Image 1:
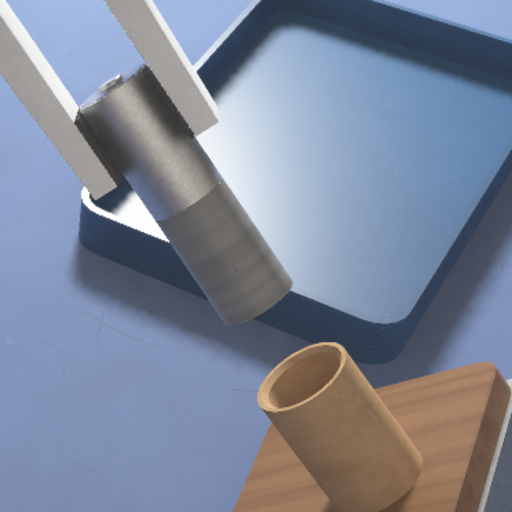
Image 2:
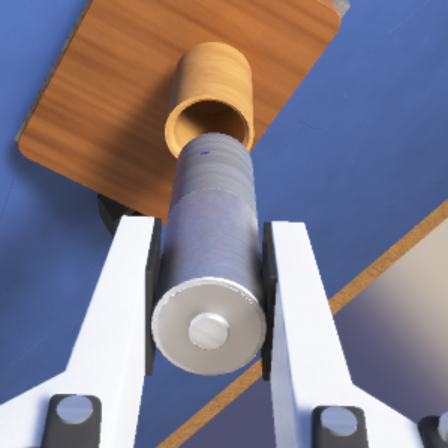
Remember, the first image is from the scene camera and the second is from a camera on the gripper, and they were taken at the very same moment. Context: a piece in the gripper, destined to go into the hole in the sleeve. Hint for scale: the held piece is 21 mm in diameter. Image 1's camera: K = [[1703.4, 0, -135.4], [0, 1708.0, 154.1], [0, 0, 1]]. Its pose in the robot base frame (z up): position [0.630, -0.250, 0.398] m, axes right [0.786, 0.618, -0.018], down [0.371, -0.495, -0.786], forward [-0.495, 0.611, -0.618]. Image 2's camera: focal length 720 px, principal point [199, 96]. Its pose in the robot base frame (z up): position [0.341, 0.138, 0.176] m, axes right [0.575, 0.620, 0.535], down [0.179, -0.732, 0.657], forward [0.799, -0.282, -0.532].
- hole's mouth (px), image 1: [301, 376]
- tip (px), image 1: [259, 303]
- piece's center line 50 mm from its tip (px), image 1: [154, 148]
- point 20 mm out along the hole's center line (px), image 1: [259, 320]
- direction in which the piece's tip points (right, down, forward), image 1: [0.57, 0.82, 0.07]
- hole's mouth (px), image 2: [209, 134]
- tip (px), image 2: [214, 168]
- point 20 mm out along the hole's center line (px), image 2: [206, 171]
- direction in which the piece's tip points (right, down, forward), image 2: [0.03, -0.32, 0.95]
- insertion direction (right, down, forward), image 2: [0.05, -0.47, 0.88]
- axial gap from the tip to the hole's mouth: 23 mm
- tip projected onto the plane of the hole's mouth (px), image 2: [216, 125]
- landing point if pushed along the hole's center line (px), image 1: [306, 367]
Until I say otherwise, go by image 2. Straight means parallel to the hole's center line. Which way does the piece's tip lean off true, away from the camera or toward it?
Away
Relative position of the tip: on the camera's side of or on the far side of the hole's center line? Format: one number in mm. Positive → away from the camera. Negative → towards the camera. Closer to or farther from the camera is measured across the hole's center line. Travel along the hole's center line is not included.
-3
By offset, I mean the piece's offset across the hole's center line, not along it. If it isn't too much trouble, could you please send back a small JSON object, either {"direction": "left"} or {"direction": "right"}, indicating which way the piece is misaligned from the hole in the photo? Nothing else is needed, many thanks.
{"direction": "right"}
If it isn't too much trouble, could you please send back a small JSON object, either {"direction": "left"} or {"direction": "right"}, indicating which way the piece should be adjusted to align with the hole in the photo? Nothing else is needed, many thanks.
{"direction": "left"}
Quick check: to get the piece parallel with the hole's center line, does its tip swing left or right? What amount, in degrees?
right, 0.4°
